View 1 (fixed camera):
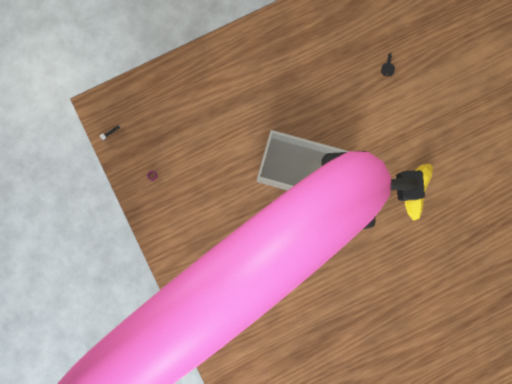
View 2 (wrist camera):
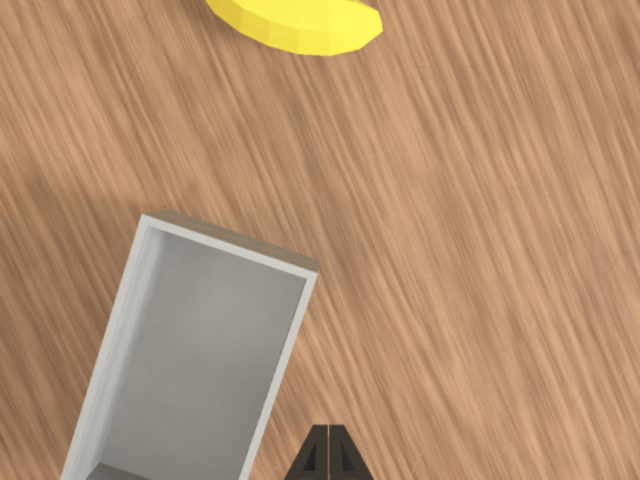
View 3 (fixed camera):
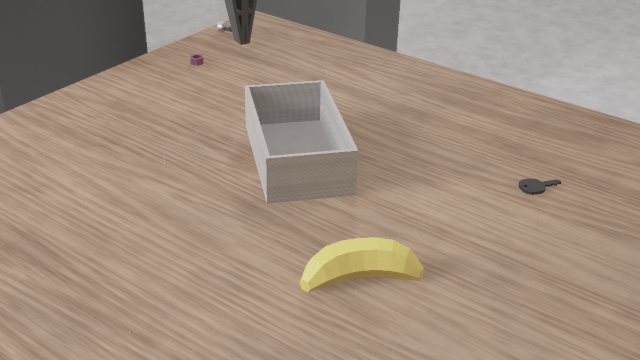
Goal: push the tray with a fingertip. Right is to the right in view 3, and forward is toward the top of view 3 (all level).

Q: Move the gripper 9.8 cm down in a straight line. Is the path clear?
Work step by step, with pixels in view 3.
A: Path of the gripper's tip: (242, 41) to (245, 141)
Height above the table: 14.9 cm to 5.1 cm
Nothing is in the way.
Answer: Yes.
